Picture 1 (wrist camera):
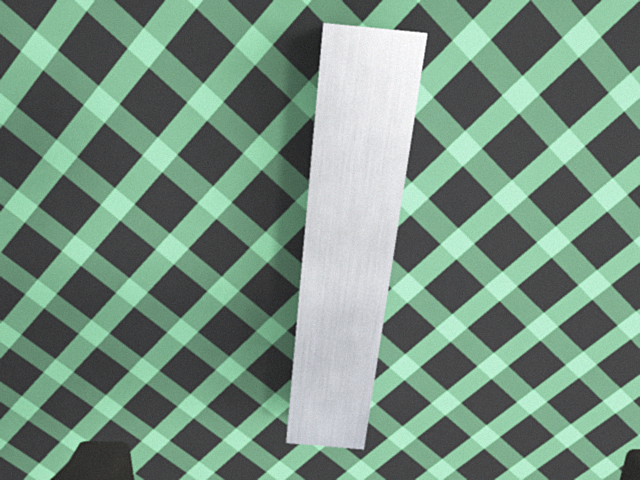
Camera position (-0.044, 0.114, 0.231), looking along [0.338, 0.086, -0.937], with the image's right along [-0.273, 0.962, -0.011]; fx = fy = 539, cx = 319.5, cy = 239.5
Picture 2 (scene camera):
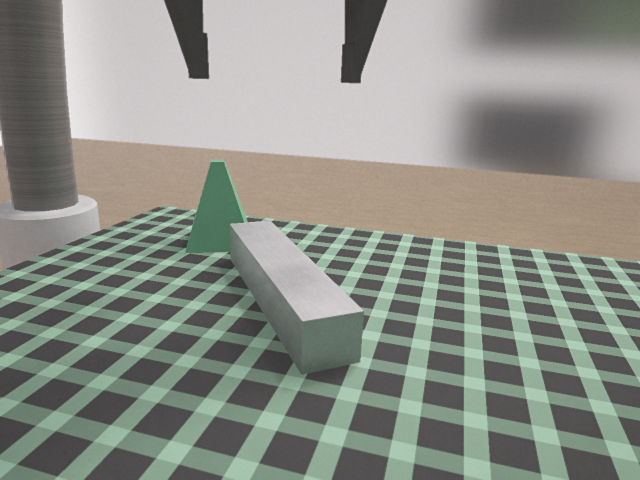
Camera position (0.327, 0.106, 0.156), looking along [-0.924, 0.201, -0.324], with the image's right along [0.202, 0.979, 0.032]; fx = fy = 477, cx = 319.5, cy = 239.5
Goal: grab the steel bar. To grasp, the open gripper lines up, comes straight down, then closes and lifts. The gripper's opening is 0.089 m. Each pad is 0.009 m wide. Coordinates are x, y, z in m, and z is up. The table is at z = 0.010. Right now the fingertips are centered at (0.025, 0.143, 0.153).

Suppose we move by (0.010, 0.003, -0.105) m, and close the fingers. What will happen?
The fingers miss it, and close on air.

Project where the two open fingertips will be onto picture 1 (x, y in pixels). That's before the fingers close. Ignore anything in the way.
(231, 280) and (470, 283)

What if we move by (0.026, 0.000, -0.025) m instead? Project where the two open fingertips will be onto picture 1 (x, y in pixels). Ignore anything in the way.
(149, 470) and (516, 475)

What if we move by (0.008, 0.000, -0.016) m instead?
(152, 440) and (563, 446)

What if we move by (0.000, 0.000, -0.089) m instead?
(221, 271) and (484, 275)

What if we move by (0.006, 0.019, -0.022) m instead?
(242, 433) and (633, 439)

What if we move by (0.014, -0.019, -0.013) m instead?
(57, 450) and (477, 456)

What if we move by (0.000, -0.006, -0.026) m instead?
(144, 376) and (536, 381)
